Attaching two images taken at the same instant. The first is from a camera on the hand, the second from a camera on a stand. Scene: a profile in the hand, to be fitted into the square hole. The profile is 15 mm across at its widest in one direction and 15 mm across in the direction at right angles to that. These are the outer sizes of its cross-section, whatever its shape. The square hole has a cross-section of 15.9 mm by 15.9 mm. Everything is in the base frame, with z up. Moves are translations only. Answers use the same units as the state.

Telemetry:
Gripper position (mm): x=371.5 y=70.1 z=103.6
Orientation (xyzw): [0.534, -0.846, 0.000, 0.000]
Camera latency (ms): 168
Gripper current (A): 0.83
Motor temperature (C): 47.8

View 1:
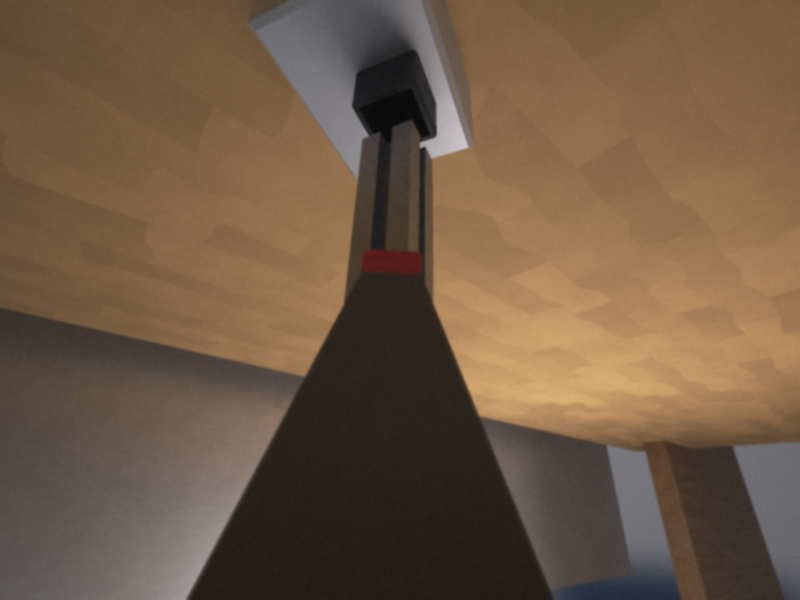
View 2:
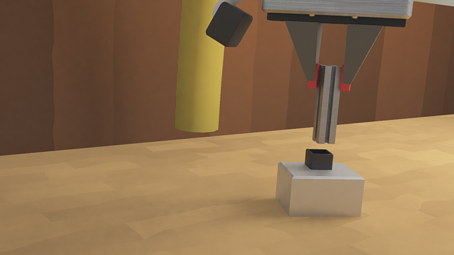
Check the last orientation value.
[0.534, -0.846, 0.000, 0.000]
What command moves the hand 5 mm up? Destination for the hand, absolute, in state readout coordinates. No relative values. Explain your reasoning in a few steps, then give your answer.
Now at x=371.5 y=70.1 z=103.6
Move by x=0.0 y=0.0 z=5.0
x: 371.5 + 0.0 = 371.5
y: 70.1 + 0.0 = 70.1
z: 103.6 + 5.0 = 108.6
So: x=371.5 y=70.1 z=108.6
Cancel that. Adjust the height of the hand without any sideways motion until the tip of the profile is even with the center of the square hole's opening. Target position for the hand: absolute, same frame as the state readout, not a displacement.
x=371.5 y=70.1 z=94.9
